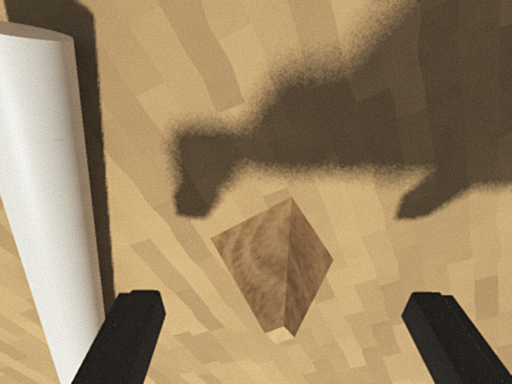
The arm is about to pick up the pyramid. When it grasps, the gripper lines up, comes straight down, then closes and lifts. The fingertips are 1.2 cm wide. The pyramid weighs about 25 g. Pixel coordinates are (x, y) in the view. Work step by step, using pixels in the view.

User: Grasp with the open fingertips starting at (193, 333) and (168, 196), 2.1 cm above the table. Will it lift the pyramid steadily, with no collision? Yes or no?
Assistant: Way in: clear.
Between the pads: nothing. They close 1.6 cm to the side of it.
Answer: No
